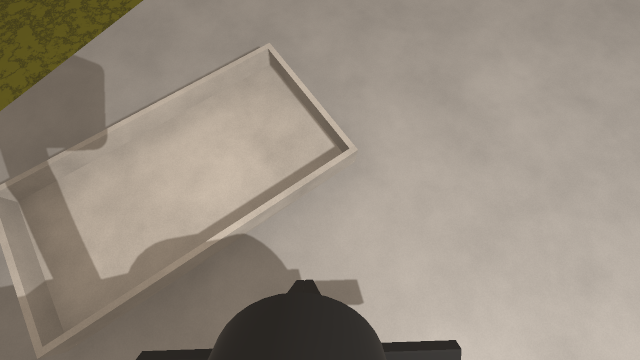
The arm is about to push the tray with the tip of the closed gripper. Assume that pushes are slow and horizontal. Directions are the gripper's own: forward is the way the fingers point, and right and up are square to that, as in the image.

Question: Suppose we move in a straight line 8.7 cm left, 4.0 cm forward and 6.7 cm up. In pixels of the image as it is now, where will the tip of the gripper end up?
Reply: [173, 167]

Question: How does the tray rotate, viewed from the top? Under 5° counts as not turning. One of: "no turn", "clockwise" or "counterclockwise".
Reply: no turn
